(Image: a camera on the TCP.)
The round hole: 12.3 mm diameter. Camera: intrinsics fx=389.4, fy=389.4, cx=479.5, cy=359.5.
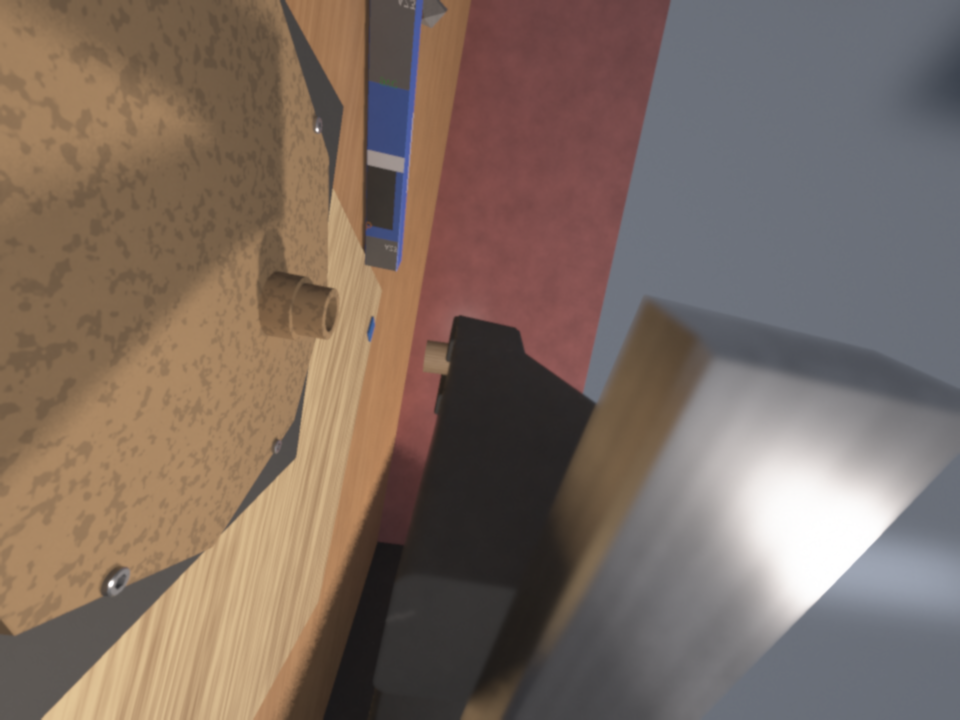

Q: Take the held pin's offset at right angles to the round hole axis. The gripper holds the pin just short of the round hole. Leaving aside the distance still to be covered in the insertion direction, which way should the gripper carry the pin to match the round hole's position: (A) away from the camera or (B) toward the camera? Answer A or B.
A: B
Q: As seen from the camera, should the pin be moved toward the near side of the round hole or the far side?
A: near
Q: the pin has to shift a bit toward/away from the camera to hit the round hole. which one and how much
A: toward, 10 mm
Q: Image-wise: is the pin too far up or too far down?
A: Too far down
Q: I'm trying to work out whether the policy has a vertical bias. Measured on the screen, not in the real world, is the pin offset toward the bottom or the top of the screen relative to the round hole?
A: Bottom
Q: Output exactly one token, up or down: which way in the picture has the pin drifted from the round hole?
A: down
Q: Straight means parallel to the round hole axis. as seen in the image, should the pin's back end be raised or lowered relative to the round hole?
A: it should be lowered.
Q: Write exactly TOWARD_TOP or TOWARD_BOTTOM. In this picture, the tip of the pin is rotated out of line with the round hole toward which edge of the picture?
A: TOWARD_BOTTOM
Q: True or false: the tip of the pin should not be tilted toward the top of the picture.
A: False
